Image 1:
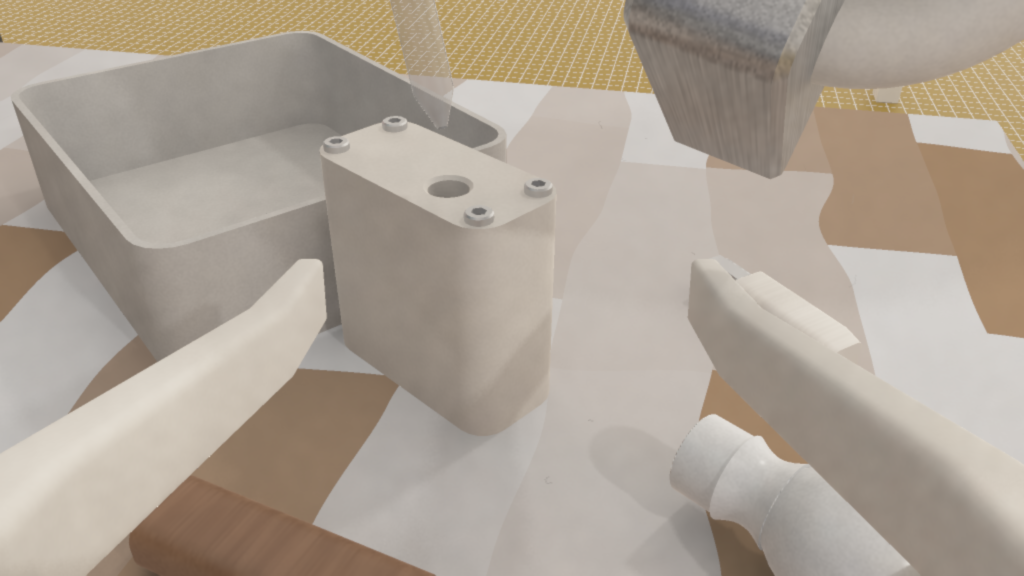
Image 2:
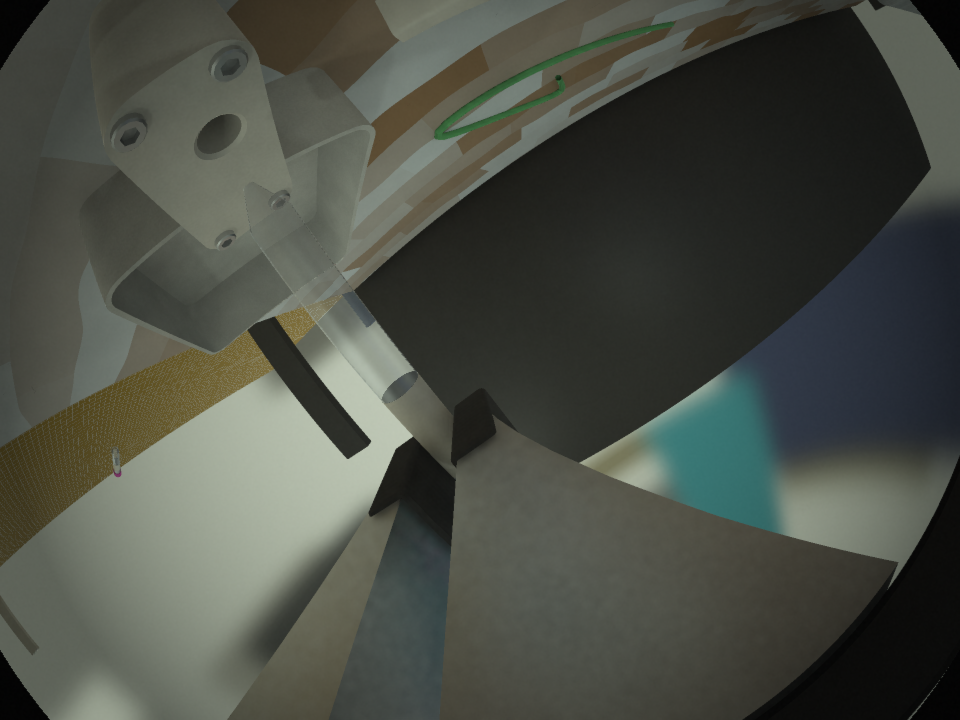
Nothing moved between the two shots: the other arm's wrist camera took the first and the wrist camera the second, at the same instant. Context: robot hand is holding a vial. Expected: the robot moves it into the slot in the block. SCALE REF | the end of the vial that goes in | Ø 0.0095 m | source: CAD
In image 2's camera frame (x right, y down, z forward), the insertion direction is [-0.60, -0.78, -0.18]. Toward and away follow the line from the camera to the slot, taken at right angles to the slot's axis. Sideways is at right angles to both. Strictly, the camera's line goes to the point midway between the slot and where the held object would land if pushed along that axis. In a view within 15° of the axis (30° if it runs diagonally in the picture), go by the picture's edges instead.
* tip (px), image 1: [442, 127]
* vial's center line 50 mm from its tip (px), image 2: [397, 384]
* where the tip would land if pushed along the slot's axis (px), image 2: [222, 141]
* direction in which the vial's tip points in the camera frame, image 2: [-0.52, -0.75, -0.42]
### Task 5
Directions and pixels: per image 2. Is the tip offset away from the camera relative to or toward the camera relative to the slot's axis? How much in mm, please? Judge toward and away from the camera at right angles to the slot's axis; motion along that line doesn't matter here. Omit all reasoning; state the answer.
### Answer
away, 1.6 mm
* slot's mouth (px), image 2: [220, 137]
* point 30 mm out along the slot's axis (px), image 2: [285, 240]
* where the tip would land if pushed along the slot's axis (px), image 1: [444, 183]
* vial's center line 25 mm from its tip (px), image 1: [416, 18]
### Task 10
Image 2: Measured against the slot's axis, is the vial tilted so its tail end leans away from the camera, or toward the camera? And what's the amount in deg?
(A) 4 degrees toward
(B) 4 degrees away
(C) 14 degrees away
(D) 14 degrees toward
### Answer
C
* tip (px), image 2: [248, 185]
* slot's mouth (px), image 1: [448, 186]
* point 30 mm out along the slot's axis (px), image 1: [443, 64]
